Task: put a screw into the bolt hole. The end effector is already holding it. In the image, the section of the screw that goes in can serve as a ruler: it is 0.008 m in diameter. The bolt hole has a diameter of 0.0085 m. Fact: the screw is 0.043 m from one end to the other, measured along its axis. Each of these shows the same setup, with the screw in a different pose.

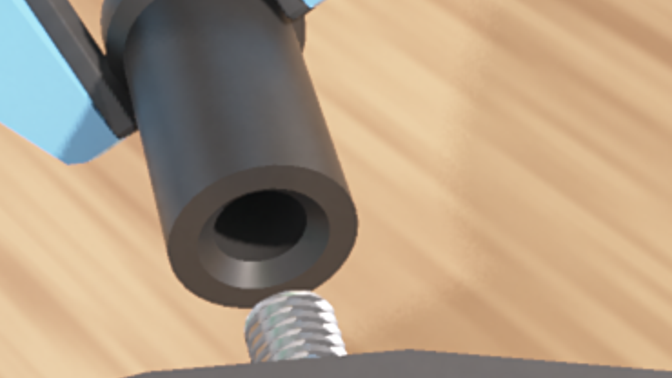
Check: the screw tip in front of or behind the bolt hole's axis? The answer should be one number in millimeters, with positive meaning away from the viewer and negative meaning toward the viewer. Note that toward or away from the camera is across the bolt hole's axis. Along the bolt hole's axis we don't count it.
0.0

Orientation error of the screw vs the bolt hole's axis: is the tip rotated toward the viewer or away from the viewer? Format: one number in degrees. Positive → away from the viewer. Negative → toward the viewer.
0

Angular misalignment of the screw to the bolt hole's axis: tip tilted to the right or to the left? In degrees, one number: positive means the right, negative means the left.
0

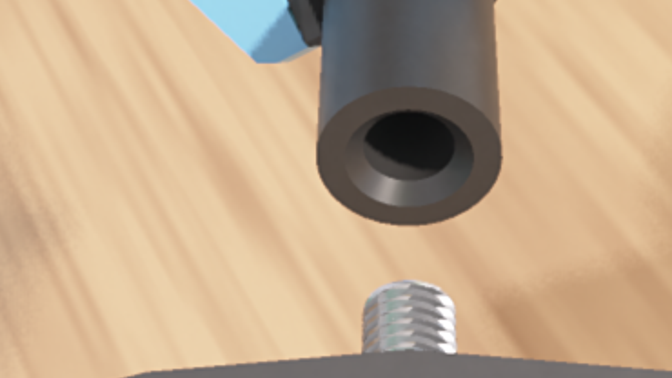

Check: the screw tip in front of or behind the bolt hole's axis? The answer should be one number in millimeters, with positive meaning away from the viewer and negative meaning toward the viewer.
0.0

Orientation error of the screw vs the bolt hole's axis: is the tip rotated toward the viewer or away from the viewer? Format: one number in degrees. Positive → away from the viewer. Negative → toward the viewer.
0

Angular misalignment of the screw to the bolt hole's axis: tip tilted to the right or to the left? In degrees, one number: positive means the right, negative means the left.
0

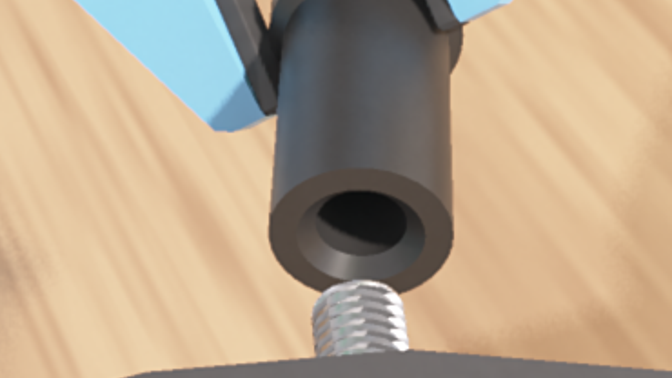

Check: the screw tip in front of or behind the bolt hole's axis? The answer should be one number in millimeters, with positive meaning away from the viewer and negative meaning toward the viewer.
-5.0

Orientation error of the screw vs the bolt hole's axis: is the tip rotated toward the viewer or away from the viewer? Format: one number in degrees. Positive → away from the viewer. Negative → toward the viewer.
0

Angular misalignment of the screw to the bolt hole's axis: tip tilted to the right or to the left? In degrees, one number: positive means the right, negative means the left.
-6

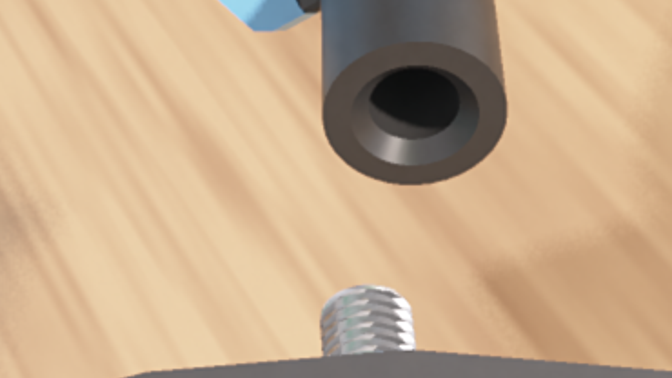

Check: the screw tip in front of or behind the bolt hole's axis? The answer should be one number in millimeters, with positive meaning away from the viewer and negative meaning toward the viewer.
2.6

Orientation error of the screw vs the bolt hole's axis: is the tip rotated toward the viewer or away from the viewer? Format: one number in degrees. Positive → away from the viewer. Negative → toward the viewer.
0

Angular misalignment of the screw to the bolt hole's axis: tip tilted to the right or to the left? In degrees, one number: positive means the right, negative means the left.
-3

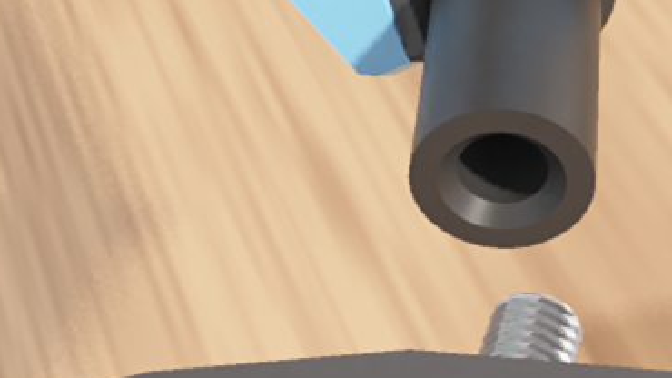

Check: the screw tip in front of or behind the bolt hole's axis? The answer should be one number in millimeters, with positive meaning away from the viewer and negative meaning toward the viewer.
-0.2

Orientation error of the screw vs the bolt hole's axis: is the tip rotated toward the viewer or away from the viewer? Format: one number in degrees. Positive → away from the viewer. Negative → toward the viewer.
1

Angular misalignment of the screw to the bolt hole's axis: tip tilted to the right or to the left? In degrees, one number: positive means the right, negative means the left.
10

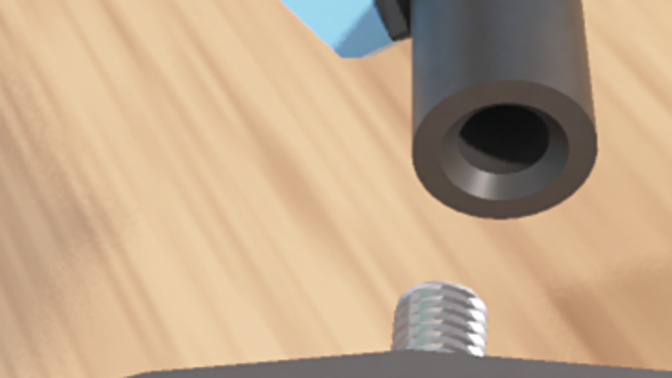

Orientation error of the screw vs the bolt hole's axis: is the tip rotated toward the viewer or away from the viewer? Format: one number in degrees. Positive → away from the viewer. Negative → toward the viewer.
0

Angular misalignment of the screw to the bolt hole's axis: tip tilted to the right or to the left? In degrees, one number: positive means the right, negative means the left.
4

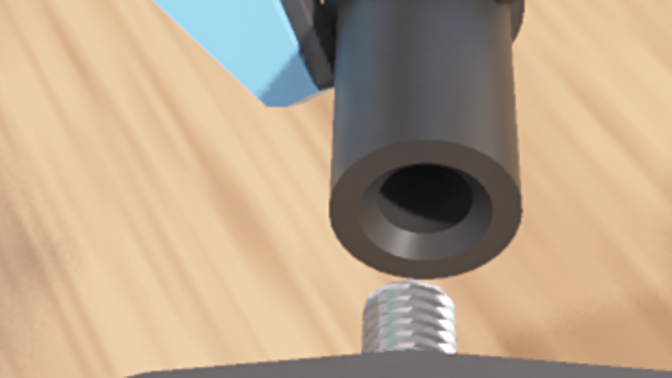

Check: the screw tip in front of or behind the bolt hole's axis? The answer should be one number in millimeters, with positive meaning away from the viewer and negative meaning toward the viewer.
0.6

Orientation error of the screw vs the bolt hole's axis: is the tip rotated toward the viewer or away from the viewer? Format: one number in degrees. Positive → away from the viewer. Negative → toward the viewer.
0

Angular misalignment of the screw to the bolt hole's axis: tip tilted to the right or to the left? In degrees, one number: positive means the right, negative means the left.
0

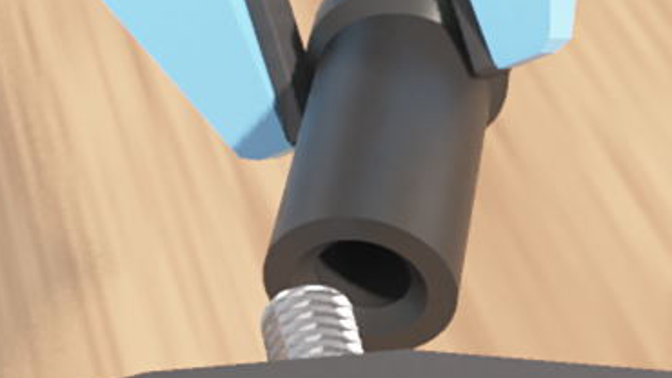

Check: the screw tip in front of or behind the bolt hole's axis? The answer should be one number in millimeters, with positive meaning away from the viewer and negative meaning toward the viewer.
-0.6

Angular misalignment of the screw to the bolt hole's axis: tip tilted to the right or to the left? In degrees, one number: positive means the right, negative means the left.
-20
